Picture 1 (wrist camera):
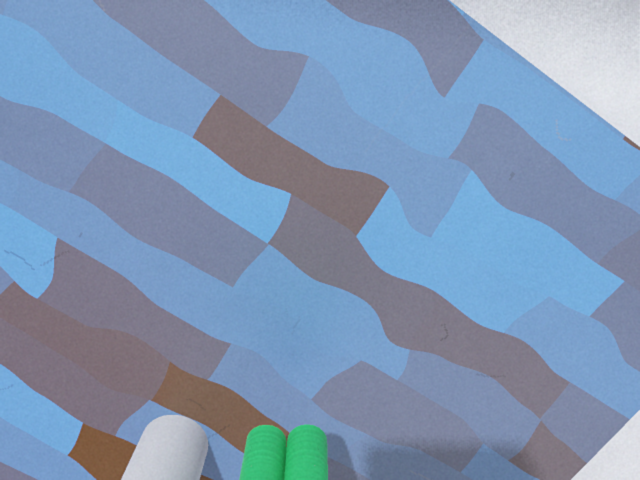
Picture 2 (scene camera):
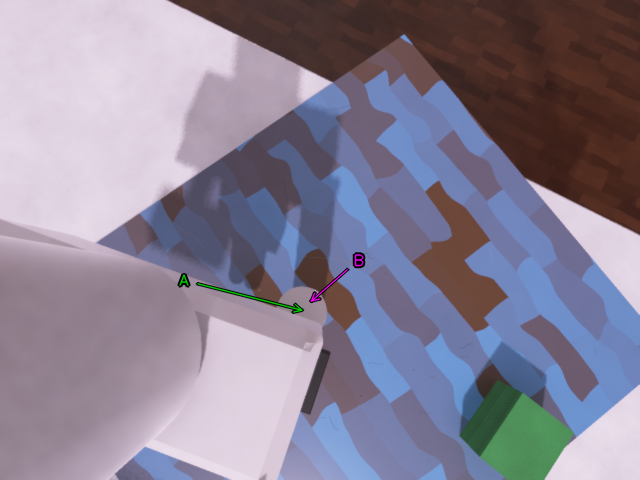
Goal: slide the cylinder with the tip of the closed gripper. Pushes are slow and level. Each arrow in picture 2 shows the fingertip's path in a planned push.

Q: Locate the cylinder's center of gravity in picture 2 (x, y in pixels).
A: (305, 307)

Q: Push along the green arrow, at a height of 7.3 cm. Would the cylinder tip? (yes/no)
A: yes
